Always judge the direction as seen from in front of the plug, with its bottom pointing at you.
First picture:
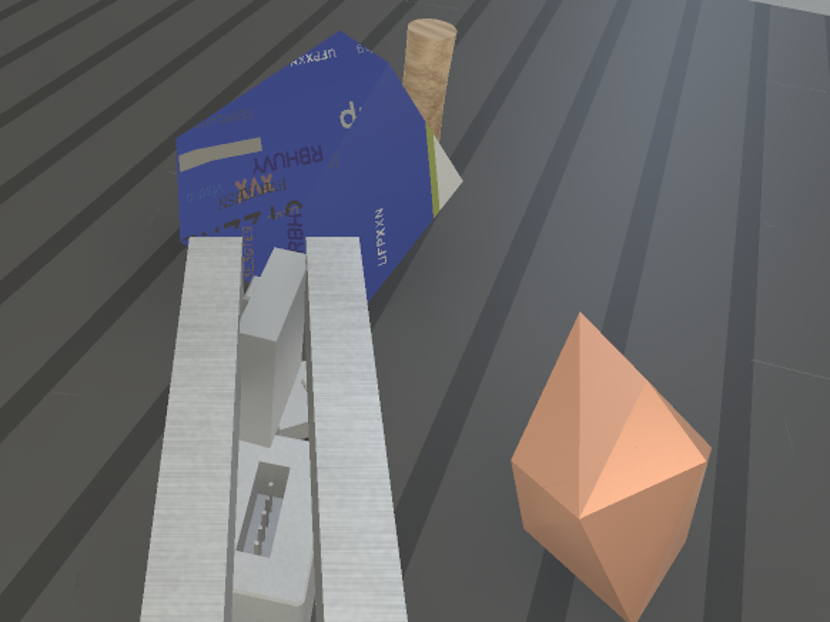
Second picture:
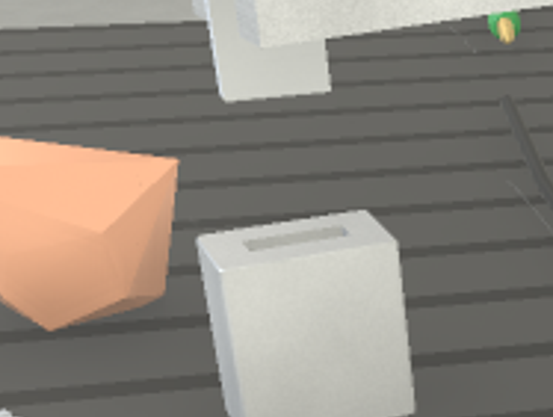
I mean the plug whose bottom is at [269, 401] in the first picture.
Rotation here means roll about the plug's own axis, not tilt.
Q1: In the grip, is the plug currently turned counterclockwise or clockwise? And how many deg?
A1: 16° counterclockwise

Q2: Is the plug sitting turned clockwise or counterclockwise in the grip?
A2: Counterclockwise
